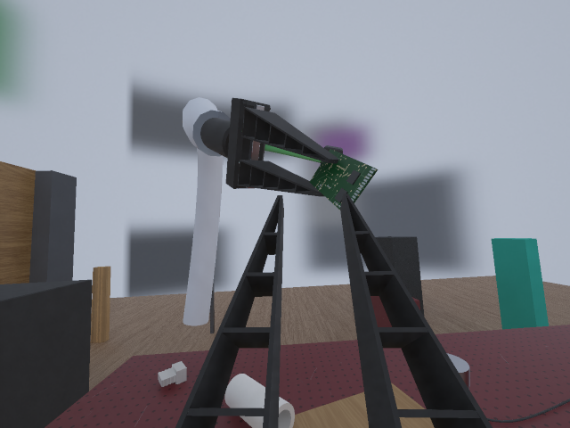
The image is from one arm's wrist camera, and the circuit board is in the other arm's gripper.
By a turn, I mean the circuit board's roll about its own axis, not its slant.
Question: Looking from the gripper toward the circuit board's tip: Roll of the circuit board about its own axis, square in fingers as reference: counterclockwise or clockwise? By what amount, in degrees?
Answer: Counterclockwise, 22°
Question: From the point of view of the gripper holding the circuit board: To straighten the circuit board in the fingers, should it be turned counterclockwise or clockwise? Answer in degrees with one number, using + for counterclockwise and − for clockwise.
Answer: -22
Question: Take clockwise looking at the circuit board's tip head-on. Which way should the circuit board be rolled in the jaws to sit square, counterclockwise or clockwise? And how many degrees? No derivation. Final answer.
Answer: Counterclockwise, 22°
